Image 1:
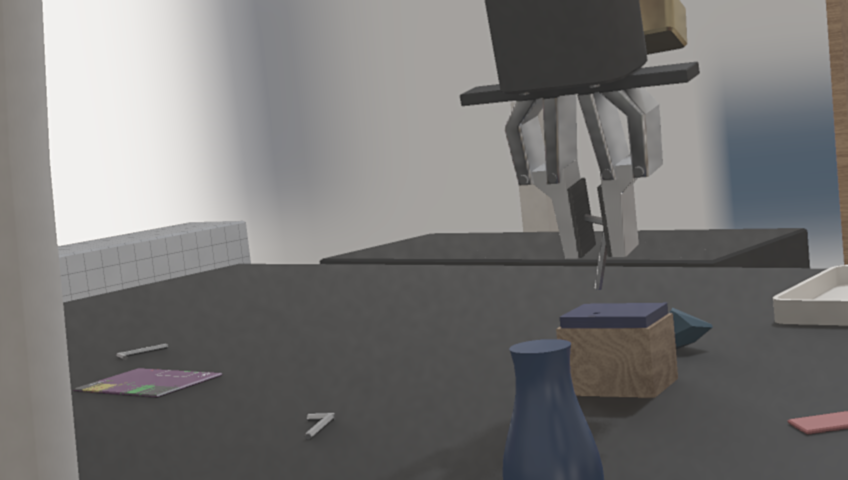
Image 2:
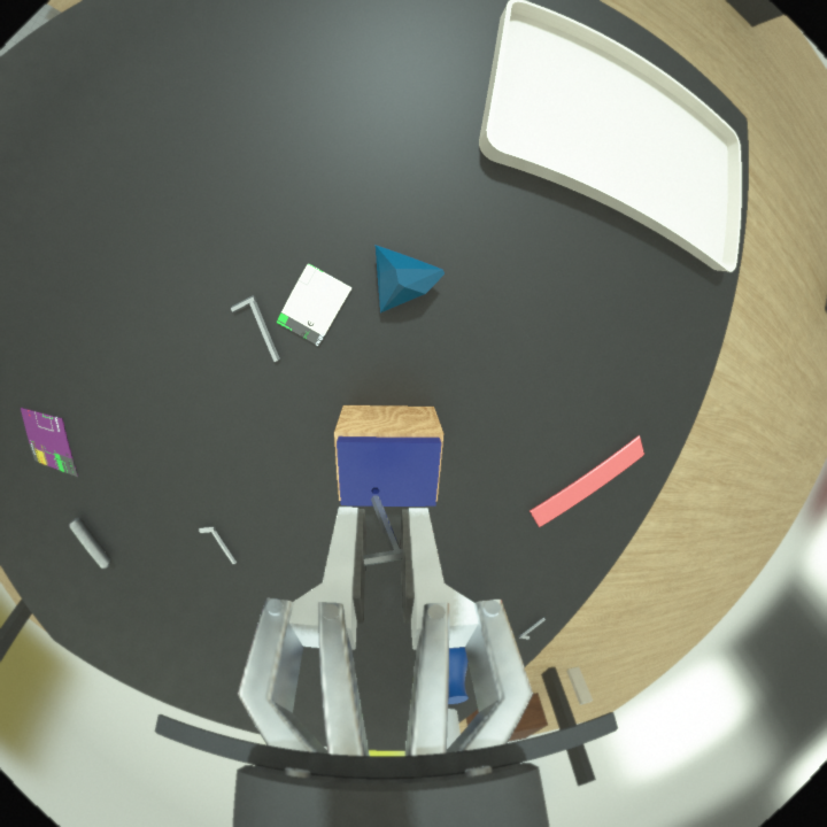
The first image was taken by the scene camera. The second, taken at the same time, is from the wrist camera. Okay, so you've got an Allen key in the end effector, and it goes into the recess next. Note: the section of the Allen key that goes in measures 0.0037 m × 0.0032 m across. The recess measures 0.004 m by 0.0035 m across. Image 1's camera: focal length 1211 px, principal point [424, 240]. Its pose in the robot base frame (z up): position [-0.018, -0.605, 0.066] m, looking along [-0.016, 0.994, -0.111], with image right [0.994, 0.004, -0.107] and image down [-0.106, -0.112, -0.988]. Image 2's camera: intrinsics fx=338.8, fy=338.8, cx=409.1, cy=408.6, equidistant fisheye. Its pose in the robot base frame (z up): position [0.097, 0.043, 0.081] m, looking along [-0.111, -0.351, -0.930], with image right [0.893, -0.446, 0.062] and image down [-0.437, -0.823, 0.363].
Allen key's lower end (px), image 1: [598, 289]
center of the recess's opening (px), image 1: [596, 313]
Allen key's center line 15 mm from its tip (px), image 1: [602, 258]
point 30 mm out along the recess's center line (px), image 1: [591, 251]
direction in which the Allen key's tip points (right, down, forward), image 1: [-0.11, 0.97, 0.23]
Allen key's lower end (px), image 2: [375, 498]
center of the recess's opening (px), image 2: [375, 490]
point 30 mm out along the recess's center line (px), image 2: [373, 537]
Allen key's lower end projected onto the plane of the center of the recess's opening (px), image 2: [375, 483]
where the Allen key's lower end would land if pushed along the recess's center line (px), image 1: [600, 311]

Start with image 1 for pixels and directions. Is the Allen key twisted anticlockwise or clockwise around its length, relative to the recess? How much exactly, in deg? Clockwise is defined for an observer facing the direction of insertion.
Unclear from this view: somewhere between 31° clockwise and 7° anticlockwise. I'd look again from closer, or from another side.

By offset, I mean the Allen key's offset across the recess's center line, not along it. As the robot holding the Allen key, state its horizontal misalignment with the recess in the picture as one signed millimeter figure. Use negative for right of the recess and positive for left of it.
-2 mm

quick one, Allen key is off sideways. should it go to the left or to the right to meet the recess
to the left

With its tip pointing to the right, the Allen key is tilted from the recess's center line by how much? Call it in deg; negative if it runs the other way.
-13

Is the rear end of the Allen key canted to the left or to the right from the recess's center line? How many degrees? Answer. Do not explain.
13° right

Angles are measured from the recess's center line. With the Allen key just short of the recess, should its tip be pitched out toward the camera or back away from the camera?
Out toward the camera

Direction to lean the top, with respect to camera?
Away from the camera.

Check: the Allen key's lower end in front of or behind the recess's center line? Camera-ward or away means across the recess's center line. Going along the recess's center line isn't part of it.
behind

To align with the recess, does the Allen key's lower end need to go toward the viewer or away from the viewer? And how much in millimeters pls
4 mm toward

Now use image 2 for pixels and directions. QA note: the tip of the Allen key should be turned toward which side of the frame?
Right

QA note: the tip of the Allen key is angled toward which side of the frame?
Left
